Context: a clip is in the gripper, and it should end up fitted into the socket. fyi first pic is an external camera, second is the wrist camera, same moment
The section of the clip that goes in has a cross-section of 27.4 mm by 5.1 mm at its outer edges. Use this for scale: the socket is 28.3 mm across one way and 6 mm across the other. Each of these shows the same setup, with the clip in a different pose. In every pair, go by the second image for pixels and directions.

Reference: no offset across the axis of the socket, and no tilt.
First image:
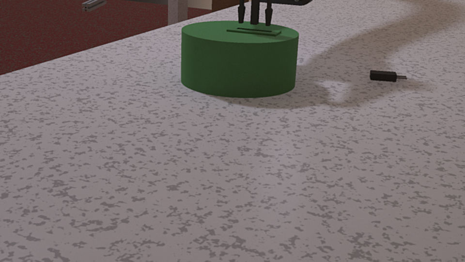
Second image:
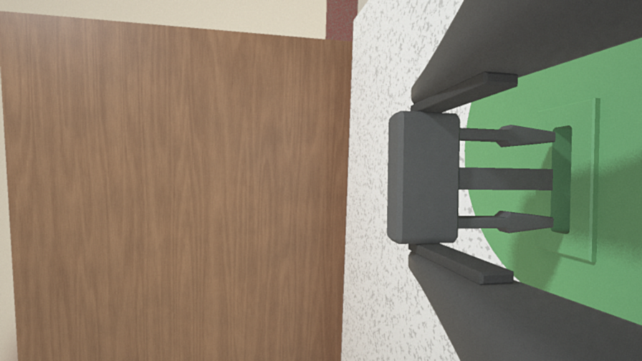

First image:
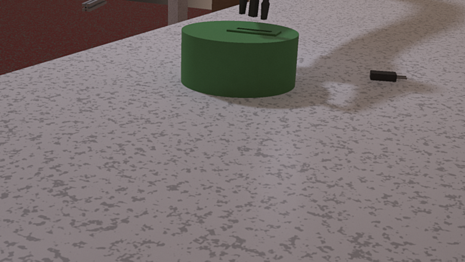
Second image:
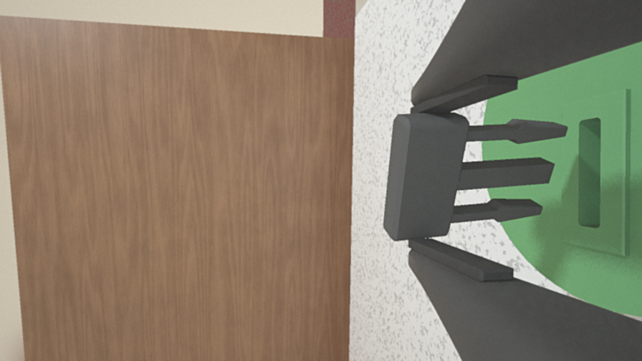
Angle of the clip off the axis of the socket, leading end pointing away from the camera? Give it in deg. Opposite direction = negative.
0
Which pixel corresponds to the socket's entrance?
(589, 173)
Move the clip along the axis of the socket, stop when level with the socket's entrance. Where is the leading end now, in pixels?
(580, 169)
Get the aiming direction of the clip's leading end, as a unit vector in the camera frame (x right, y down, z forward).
[0.98, -0.07, 0.18]

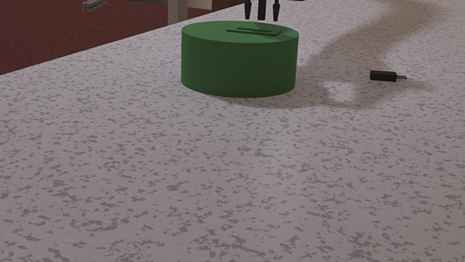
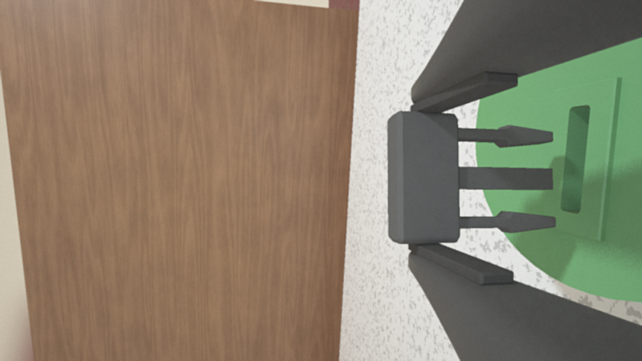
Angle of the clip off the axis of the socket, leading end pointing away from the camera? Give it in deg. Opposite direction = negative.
0
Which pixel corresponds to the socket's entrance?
(574, 159)
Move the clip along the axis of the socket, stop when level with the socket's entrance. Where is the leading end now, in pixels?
(572, 179)
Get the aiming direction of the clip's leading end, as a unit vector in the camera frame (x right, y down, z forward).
[0.98, 0.01, 0.18]

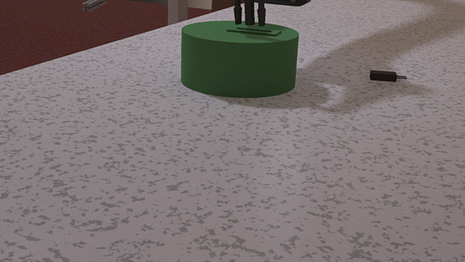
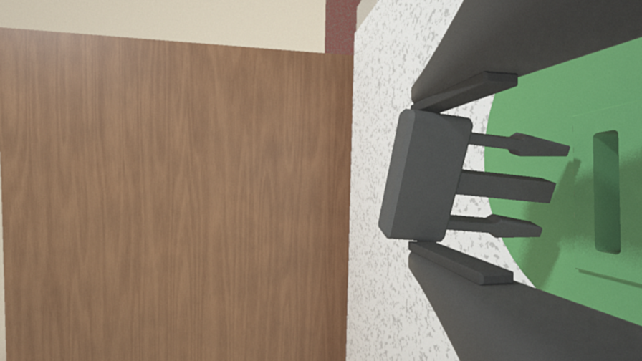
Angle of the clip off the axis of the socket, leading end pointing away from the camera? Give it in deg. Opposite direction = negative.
-1
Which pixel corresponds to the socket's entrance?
(606, 191)
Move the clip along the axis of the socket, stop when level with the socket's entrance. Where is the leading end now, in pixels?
(564, 190)
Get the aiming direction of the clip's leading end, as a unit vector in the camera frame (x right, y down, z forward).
[0.98, 0.09, 0.16]
